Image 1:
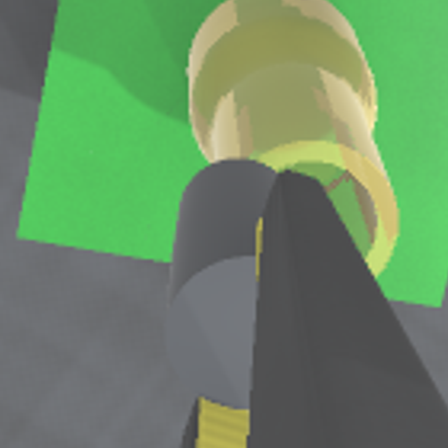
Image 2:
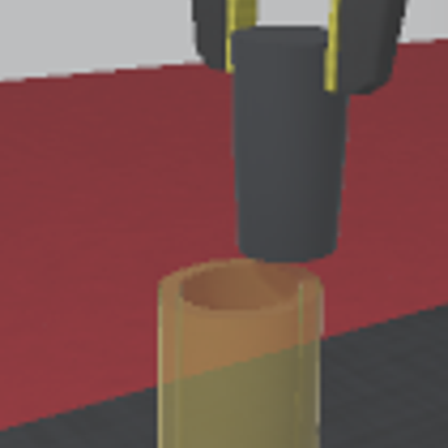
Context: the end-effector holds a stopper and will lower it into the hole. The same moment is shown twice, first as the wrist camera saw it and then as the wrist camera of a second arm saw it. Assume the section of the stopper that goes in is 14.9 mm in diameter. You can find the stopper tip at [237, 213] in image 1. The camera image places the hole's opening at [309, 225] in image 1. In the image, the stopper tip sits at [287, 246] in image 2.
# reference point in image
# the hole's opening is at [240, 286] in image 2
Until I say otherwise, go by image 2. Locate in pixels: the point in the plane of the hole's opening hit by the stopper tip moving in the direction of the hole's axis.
[287, 267]
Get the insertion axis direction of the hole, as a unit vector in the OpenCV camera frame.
[-0.04, 0.99, 0.16]
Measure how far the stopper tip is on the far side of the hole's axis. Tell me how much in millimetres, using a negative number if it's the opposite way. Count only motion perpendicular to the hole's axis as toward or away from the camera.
7
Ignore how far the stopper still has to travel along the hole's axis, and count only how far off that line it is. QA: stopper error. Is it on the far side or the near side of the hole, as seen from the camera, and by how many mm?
Far side, 7 mm
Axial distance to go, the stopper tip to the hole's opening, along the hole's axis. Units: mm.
3 mm
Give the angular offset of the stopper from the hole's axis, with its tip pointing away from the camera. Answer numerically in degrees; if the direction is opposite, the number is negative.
-0.1
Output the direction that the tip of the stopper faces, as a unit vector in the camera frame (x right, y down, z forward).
[-0.04, 0.99, 0.15]
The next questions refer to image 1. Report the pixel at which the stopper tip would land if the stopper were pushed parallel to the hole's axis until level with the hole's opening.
[236, 202]
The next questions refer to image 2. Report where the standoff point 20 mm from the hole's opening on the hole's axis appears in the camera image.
[242, 134]
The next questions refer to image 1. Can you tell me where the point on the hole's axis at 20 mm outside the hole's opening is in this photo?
[327, 304]
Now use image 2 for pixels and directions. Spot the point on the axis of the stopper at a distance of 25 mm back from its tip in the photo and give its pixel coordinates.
[291, 61]
